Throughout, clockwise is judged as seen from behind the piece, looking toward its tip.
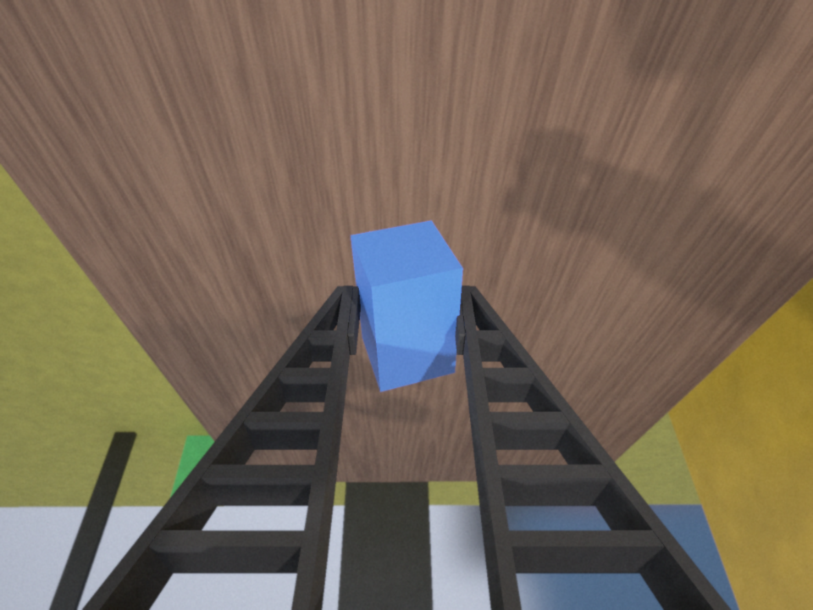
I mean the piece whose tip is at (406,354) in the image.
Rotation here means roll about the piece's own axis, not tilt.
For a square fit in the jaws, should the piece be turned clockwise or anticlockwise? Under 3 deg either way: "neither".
clockwise
